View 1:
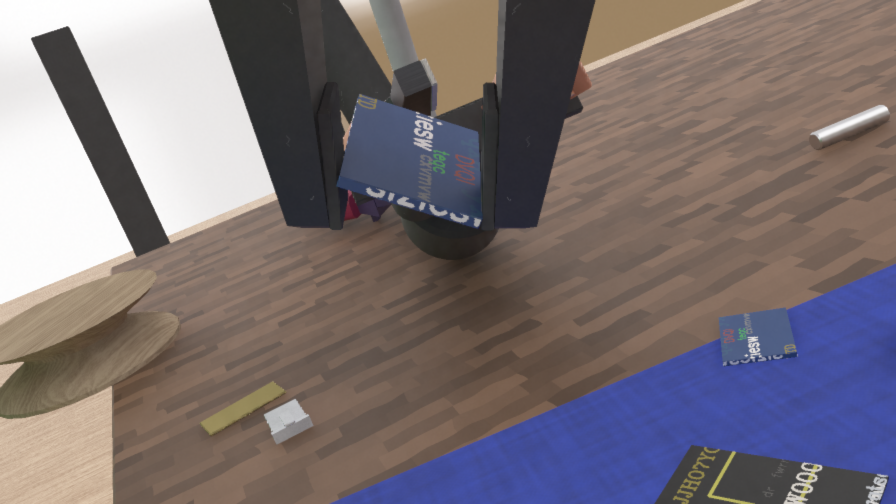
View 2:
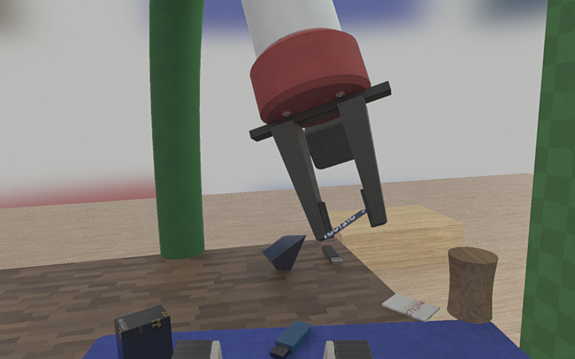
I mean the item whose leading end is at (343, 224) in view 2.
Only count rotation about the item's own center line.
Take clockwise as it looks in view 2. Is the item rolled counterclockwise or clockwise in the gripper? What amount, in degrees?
counterclockwise, 19°
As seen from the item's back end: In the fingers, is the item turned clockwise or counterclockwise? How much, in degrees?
clockwise, 19°
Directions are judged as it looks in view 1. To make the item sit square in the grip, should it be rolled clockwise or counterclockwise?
counterclockwise
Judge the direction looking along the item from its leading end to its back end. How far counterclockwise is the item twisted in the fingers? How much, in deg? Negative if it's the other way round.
19
